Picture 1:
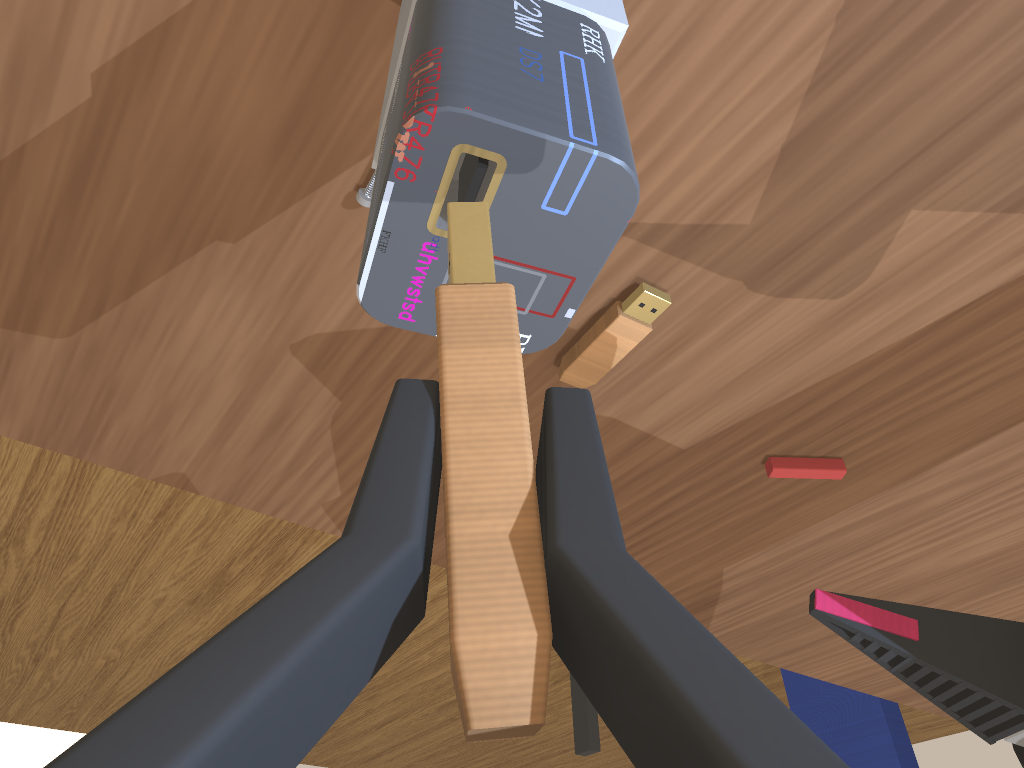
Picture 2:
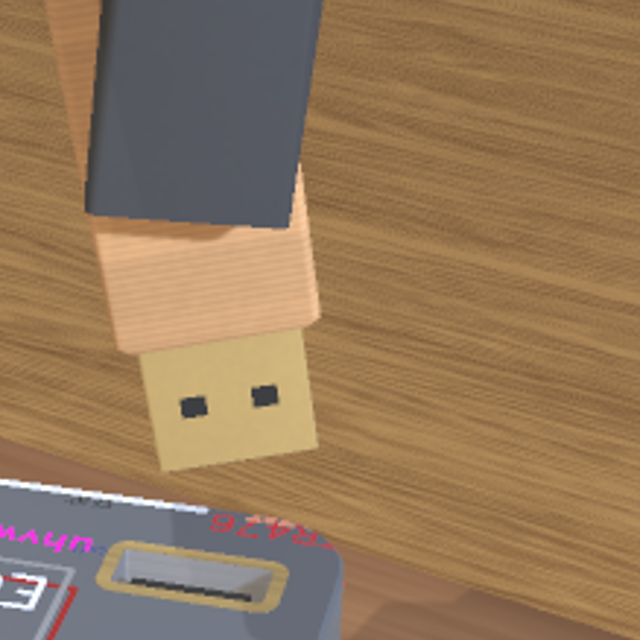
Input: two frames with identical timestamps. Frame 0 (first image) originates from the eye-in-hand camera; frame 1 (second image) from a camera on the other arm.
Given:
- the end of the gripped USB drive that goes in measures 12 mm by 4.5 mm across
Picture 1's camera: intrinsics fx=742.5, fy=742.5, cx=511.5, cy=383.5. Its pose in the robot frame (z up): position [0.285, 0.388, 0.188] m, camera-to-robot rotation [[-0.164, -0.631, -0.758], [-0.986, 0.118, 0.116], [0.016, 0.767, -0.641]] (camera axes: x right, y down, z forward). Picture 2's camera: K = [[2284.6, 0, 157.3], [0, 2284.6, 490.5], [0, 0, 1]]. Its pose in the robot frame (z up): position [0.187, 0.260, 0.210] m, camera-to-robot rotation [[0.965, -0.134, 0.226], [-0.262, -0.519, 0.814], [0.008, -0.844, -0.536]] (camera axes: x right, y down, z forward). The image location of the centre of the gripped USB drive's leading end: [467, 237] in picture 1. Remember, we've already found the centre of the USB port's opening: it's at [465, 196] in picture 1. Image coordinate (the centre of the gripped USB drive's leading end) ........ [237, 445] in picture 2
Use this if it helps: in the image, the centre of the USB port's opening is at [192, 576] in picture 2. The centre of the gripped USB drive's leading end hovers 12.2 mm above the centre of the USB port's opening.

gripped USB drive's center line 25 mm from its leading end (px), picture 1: [481, 431]
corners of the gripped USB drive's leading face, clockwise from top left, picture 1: [446, 200], [488, 199], [484, 270], [447, 271]
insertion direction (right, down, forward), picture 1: [-0.02, -0.77, 0.64]
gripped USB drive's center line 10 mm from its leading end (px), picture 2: [219, 336]
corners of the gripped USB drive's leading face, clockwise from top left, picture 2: [157, 440], [312, 416], [319, 450], [160, 475]
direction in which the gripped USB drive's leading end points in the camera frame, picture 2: [0.15, 0.78, 0.60]
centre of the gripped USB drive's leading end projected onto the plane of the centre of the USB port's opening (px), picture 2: [233, 578]
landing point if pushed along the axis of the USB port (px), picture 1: [469, 175]

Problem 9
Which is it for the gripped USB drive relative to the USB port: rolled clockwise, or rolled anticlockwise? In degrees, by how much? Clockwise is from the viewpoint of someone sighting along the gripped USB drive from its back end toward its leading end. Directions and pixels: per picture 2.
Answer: 16° anticlockwise

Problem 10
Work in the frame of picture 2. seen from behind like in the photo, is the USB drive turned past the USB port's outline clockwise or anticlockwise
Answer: anticlockwise

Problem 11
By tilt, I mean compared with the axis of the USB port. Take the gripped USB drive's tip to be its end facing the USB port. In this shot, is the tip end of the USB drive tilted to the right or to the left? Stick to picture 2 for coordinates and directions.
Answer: It's tilted to the right.

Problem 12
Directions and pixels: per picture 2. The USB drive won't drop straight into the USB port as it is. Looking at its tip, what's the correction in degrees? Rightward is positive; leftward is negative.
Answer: -9°

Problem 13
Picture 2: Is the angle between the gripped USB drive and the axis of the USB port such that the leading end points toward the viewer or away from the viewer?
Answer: away

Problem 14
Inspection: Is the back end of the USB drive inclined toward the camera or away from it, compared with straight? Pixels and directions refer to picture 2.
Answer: The back end is inclined 5° toward the camera.

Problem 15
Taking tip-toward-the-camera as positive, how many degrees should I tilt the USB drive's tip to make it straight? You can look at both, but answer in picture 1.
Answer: -9 degrees
